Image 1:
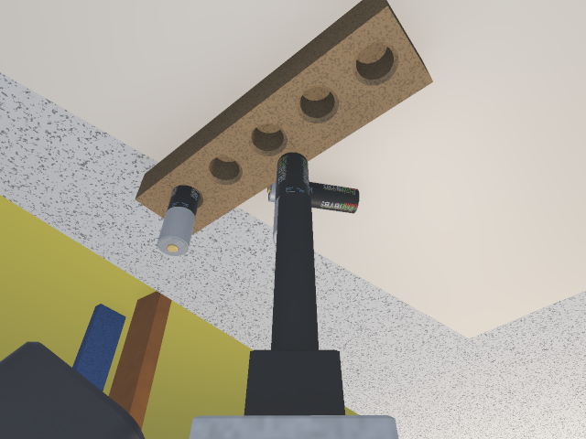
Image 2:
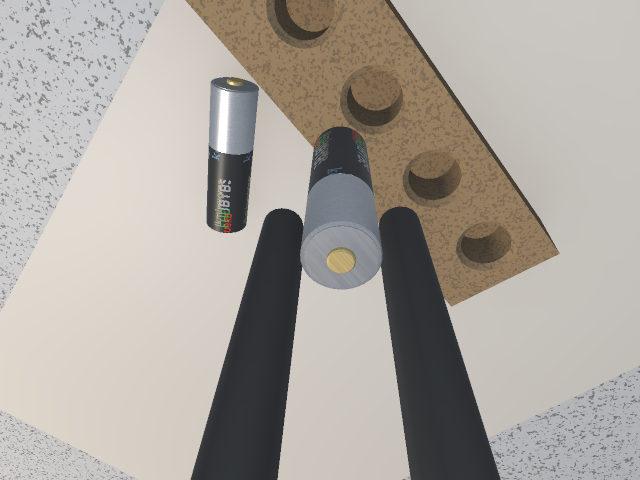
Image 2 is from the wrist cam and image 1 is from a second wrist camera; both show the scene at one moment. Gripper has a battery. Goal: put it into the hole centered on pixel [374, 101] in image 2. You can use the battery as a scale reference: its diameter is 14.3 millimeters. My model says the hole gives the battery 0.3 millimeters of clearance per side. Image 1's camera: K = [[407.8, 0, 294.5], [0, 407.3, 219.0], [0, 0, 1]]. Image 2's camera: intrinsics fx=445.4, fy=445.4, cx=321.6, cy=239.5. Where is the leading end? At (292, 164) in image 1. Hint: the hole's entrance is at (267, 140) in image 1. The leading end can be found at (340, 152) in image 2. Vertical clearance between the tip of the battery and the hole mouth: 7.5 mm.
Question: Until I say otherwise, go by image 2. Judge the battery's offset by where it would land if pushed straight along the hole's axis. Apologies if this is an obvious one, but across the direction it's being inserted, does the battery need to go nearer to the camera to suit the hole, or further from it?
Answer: nearer

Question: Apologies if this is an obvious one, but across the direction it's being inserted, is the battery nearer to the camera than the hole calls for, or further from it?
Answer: further

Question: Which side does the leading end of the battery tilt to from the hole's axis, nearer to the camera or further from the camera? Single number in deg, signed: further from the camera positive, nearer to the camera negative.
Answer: 1
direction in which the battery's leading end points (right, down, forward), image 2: [0.03, -0.53, 0.85]

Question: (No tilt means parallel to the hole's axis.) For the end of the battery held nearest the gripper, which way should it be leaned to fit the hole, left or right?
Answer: left

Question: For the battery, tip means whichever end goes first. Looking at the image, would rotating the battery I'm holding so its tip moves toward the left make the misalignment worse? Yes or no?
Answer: Yes
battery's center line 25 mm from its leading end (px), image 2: (340, 193)
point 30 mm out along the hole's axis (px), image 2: (370, 141)
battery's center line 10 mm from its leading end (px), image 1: (292, 177)
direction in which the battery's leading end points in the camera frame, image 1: [0.00, -0.65, 0.76]
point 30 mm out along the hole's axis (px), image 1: (264, 183)
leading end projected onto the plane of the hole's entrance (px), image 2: (342, 142)
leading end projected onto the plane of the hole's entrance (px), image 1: (292, 155)
